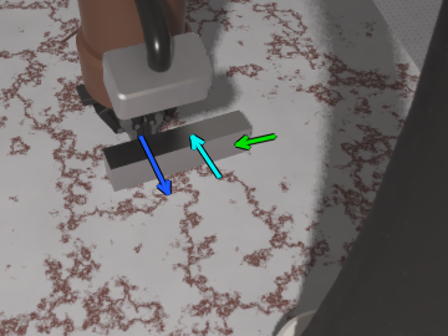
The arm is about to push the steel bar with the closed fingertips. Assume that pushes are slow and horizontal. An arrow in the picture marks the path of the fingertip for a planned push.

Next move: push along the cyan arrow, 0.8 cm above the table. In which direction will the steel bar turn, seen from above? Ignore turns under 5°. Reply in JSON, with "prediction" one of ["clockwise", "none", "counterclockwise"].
{"prediction": "counterclockwise"}

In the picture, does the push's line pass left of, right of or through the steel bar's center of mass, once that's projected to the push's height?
Right of it

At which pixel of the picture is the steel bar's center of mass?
(177, 150)

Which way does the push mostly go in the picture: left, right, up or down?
up

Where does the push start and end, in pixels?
From (218, 176) to (192, 137)
